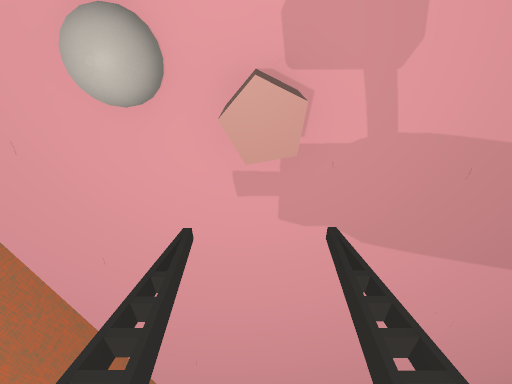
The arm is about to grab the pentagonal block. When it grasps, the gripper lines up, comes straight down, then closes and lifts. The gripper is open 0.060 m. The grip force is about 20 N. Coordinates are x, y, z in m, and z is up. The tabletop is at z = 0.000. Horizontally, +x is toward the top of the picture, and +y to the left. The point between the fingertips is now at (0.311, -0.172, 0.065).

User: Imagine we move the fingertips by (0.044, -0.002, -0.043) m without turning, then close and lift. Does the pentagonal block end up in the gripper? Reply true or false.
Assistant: true

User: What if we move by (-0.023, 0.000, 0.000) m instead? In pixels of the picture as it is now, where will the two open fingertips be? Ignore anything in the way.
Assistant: (198, 269) and (319, 269)

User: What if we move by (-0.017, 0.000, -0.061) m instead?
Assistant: (216, 194) and (301, 194)

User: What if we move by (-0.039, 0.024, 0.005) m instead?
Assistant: (154, 298) and (270, 298)

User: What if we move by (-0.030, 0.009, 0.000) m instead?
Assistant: (182, 278) and (300, 277)

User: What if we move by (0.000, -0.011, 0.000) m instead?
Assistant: (216, 233) and (350, 232)

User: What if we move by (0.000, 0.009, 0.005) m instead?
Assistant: (170, 241) and (309, 240)

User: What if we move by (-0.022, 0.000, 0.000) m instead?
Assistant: (198, 268) and (320, 267)

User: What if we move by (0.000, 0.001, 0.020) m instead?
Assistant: (179, 268) and (337, 267)
